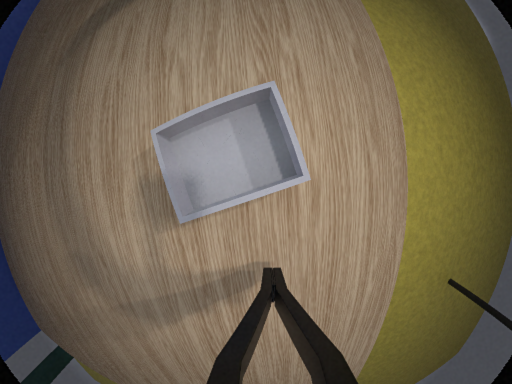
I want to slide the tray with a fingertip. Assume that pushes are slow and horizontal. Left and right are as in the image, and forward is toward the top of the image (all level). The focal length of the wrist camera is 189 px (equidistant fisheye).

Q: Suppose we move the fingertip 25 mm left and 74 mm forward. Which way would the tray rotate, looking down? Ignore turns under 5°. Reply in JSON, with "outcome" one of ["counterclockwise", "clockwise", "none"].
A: {"outcome": "none"}

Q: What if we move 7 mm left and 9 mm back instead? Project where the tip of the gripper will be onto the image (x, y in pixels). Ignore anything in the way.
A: (263, 284)

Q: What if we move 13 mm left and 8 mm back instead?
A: (255, 284)
